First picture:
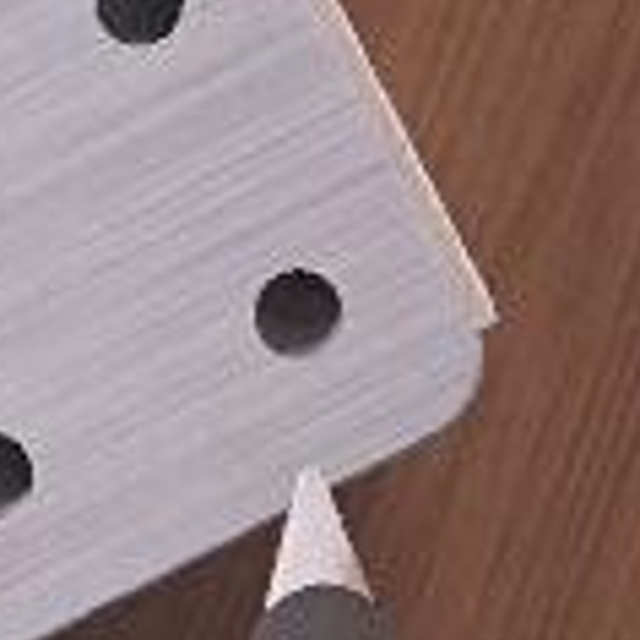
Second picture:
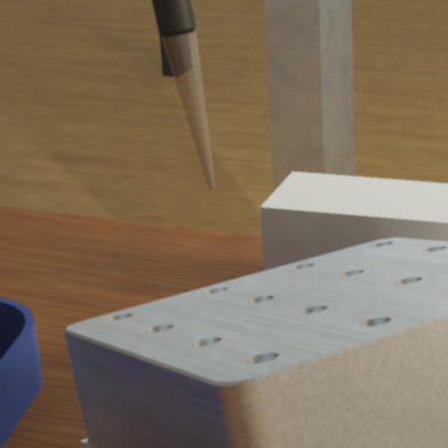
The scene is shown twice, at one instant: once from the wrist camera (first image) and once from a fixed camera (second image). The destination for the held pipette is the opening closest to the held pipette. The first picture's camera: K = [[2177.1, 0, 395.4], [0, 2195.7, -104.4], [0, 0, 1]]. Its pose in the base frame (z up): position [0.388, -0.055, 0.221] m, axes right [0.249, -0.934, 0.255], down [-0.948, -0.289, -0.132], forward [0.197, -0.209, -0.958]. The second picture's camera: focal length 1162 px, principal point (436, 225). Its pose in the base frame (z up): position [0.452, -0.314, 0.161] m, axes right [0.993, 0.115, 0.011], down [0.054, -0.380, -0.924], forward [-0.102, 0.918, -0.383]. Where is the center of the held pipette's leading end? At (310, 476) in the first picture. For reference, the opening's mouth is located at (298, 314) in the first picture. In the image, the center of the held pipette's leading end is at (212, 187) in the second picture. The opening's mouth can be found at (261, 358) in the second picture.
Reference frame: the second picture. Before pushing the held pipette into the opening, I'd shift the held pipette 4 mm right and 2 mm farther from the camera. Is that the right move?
No. Swing the held pipette's back end 3° farther from the camera, pivoting on its tip. Then make that move, and push it straight in.
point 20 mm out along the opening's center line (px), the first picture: (287, 365)
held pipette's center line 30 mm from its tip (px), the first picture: (321, 634)
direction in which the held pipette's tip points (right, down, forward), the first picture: [-0.06, -0.02, 1.00]
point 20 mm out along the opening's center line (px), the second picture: (244, 269)
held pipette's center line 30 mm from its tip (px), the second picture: (181, 46)
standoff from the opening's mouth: 39 mm
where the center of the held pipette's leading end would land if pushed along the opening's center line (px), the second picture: (246, 364)
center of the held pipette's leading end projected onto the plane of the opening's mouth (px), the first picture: (328, 354)
